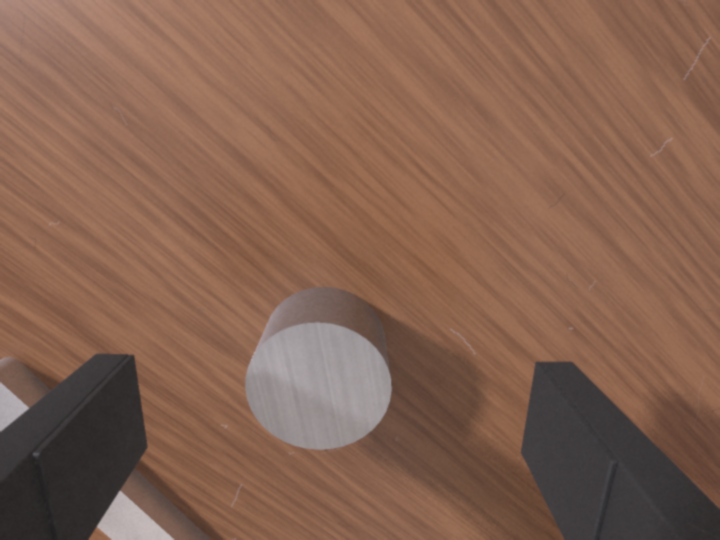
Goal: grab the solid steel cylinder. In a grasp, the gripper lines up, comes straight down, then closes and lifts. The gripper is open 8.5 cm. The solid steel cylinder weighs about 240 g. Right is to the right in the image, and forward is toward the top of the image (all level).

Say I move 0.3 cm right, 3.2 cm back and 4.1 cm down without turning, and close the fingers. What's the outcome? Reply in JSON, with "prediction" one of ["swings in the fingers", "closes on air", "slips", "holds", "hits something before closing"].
{"prediction": "slips"}
